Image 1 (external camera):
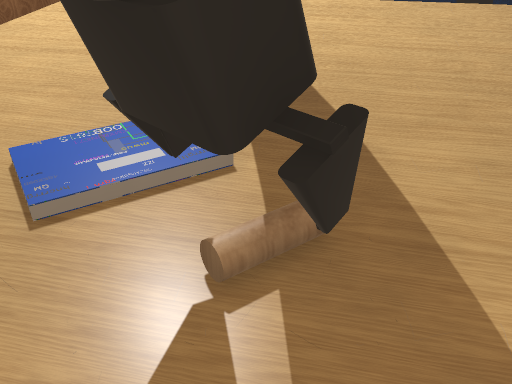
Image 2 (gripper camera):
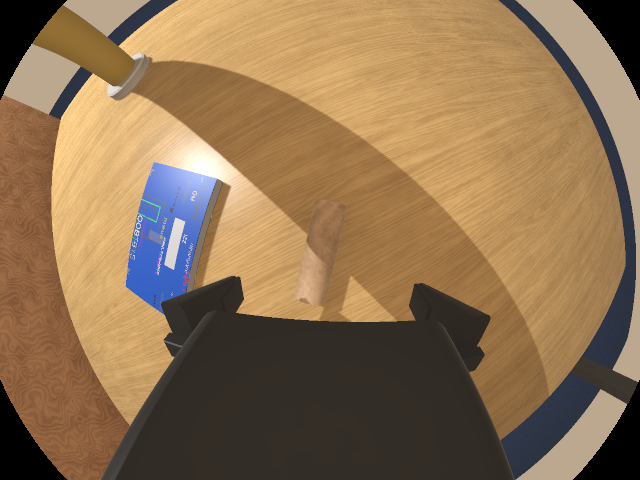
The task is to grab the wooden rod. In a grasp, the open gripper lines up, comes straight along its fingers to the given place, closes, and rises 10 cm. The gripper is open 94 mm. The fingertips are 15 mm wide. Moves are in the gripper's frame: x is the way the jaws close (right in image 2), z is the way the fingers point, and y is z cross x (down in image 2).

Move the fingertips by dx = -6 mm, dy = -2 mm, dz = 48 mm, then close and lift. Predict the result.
It's held firmly, and lifts cleanly.
